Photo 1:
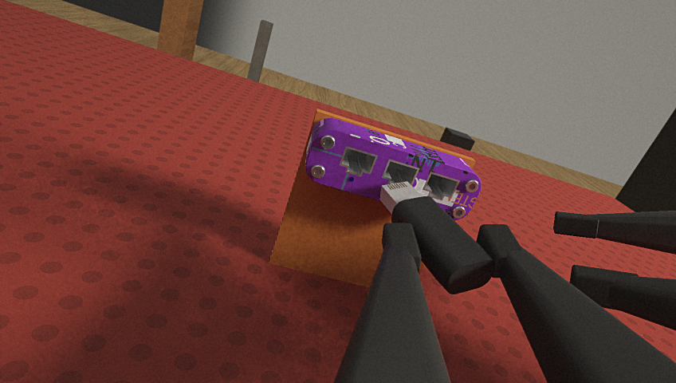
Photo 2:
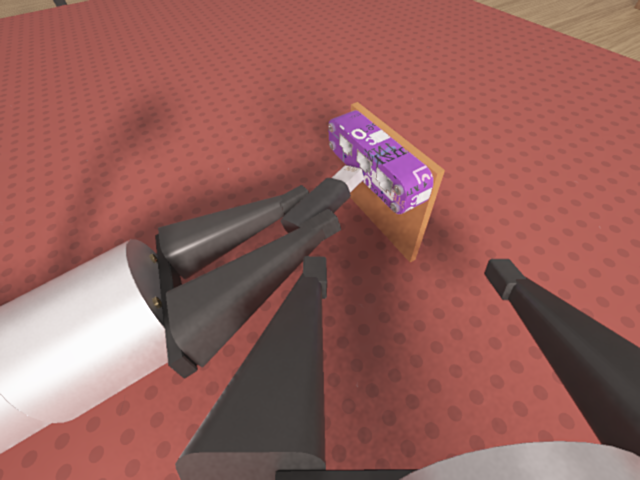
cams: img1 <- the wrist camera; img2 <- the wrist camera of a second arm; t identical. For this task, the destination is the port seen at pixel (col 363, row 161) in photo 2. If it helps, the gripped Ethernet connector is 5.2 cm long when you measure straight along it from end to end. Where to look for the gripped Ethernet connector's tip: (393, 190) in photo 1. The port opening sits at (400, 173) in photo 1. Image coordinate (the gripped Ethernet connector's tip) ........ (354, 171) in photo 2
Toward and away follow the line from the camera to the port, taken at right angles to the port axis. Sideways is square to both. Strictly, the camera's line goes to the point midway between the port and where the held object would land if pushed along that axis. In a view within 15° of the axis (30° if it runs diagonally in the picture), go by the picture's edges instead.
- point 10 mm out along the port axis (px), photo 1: (405, 182)
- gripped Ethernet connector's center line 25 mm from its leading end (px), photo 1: (425, 226)
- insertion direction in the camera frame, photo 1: [-0.05, -0.42, 0.91]
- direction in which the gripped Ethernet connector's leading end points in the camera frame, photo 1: [-0.35, -0.51, 0.78]
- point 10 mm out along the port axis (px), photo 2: (348, 168)
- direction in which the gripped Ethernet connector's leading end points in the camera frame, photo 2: [0.64, -0.64, 0.42]
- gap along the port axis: 0.47 cm
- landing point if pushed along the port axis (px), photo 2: (361, 168)
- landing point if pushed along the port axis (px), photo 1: (391, 185)

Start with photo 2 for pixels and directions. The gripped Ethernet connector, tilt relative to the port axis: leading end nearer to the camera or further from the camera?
further

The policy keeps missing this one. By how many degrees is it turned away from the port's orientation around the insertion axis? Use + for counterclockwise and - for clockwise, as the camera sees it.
17°

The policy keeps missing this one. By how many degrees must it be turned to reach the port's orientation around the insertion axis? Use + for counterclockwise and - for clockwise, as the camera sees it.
-17°

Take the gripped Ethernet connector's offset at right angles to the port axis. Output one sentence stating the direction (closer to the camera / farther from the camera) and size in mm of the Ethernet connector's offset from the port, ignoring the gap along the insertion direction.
The Ethernet connector is 5.6 mm farther from the camera.

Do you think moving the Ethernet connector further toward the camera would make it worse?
No

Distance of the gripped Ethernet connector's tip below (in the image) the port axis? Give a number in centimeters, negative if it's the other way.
+0.31

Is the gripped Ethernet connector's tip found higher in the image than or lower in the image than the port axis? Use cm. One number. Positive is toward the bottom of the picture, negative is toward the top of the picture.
+0.31

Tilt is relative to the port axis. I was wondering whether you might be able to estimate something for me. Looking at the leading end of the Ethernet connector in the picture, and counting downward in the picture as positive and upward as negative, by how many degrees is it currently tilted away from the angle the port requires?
-15°
